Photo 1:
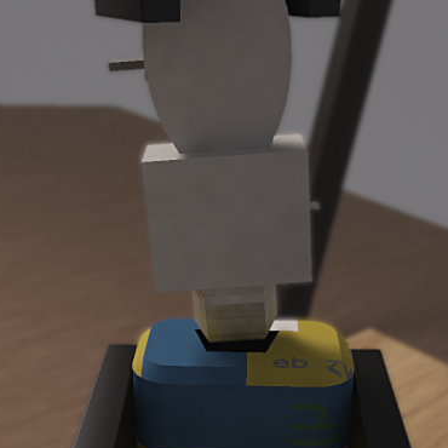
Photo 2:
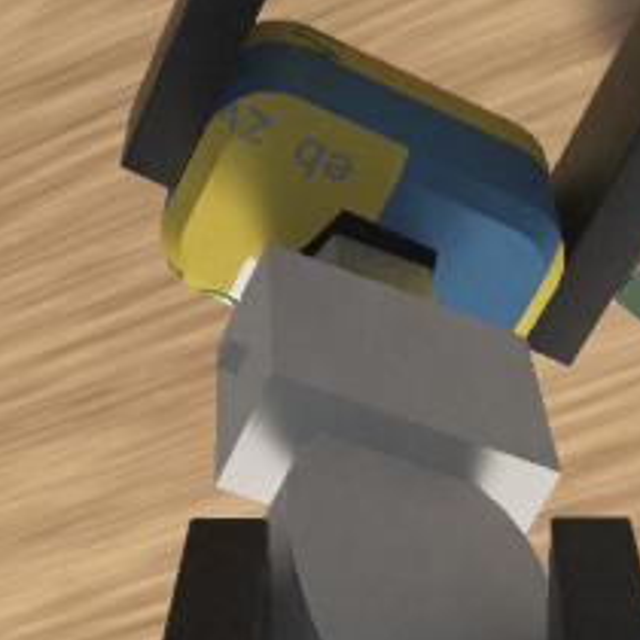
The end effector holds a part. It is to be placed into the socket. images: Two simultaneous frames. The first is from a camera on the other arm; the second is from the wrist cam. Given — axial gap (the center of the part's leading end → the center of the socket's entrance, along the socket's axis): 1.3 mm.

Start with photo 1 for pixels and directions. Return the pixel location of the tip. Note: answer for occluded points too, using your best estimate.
[236, 330]
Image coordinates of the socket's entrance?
[236, 340]
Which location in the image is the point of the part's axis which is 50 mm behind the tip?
[218, 61]
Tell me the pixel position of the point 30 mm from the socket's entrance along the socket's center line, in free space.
[238, 186]
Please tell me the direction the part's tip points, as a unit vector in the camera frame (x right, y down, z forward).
[0.08, 0.92, 0.38]
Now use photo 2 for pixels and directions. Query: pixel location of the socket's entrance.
[371, 266]
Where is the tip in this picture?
[364, 284]
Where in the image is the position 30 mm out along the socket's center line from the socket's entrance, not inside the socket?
[370, 416]
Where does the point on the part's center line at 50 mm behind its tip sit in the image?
[402, 581]
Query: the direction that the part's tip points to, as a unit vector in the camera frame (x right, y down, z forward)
[-0.05, -0.48, 0.87]
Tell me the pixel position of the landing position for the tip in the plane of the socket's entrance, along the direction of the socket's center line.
[364, 278]
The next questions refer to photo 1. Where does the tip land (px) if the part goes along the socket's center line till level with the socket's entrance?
[236, 336]
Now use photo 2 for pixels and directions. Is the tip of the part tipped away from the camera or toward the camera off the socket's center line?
Toward
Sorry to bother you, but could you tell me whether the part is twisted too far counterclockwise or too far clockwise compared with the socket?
Counterclockwise
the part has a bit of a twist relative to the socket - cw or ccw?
ccw
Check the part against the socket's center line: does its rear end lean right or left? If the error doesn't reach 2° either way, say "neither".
Right
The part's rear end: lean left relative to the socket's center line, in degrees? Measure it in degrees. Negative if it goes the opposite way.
-4
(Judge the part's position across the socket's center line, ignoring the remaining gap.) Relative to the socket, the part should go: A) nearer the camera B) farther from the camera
A
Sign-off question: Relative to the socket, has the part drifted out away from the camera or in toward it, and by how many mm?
Out away from the camera, 1.4 mm
